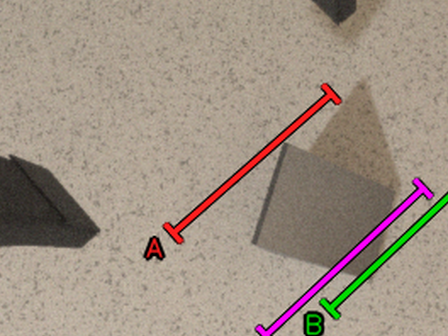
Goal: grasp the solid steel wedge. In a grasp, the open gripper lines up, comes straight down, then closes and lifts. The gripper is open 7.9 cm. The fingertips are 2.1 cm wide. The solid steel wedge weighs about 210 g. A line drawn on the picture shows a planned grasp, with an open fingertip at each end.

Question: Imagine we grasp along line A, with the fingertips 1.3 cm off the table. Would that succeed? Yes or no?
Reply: No
